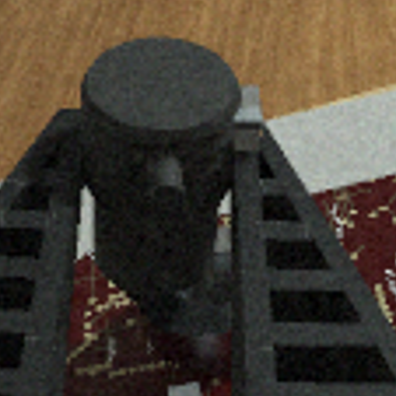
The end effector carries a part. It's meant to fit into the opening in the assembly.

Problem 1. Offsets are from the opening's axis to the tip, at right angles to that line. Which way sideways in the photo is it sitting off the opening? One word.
left
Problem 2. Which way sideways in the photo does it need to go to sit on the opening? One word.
right
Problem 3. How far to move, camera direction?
2 mm toward the camera.
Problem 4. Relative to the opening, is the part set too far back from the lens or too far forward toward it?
Too far back from the lens, 2 mm.
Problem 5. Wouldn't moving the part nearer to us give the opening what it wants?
Yes
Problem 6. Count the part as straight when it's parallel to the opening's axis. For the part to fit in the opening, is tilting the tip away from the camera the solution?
No
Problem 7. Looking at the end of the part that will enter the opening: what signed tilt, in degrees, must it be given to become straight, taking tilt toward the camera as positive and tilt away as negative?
12°
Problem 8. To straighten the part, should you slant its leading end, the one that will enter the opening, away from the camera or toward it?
toward
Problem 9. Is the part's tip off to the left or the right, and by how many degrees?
The left, 14°
